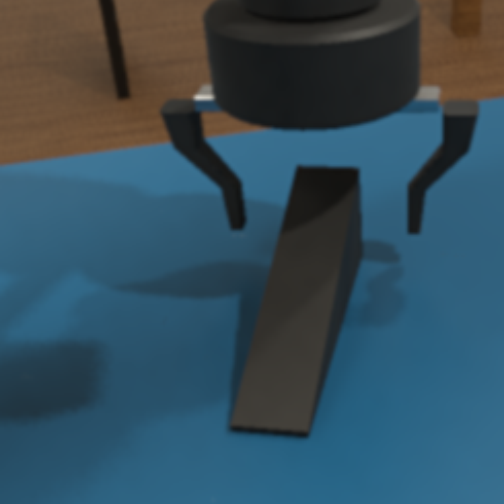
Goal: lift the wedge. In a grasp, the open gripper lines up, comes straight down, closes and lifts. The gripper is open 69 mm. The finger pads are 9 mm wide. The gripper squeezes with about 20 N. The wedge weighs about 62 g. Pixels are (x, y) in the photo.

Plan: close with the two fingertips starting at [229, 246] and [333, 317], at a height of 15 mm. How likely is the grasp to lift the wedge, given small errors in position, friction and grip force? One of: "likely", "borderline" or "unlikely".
unlikely
